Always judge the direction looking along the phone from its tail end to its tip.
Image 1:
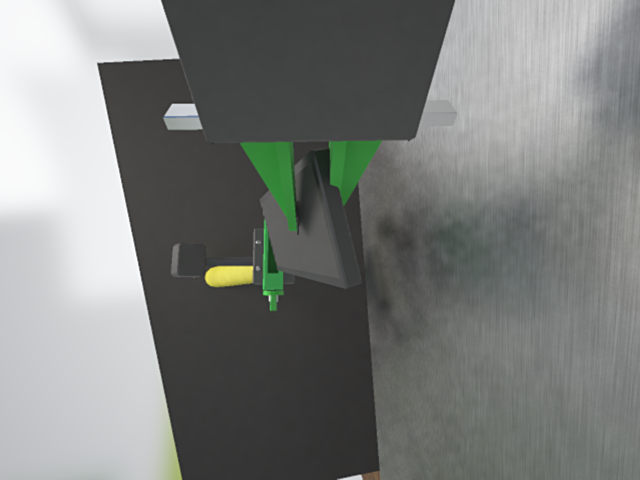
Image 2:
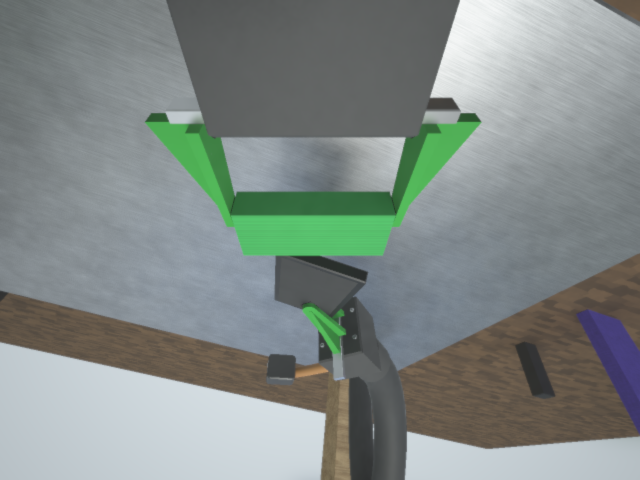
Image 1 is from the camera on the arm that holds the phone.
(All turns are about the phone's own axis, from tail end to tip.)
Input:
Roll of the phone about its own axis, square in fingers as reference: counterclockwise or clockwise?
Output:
counterclockwise
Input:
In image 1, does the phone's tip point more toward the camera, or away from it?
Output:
away
